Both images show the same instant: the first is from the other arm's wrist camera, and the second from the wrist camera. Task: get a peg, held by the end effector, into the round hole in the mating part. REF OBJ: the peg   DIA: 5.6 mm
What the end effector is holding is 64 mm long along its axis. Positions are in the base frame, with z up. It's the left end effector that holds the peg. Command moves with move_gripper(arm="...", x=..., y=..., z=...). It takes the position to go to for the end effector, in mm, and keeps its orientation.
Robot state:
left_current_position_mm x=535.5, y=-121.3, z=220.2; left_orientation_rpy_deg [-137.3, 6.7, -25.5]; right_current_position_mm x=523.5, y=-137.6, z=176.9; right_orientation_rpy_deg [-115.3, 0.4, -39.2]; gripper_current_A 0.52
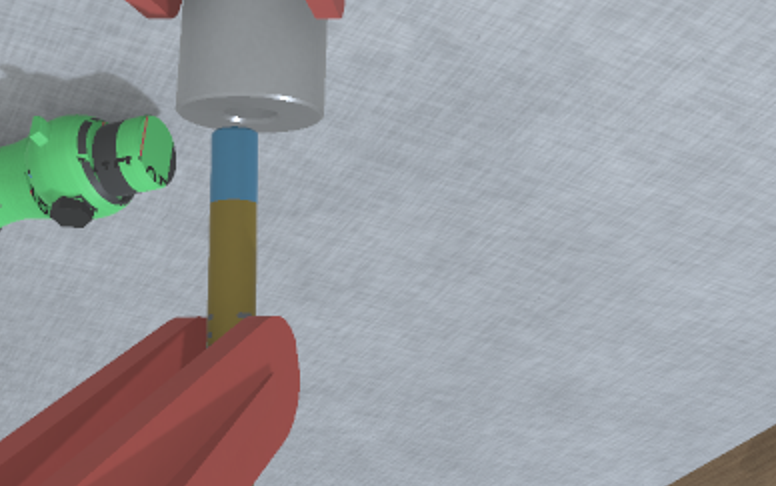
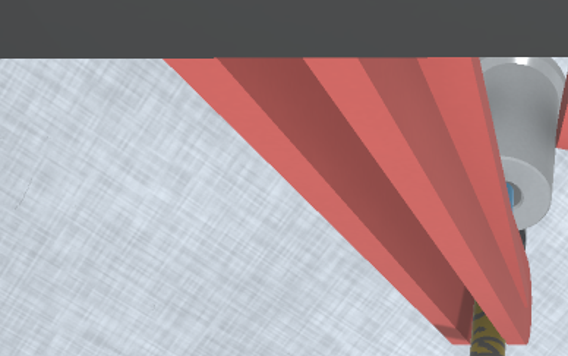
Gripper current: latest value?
0.52 A
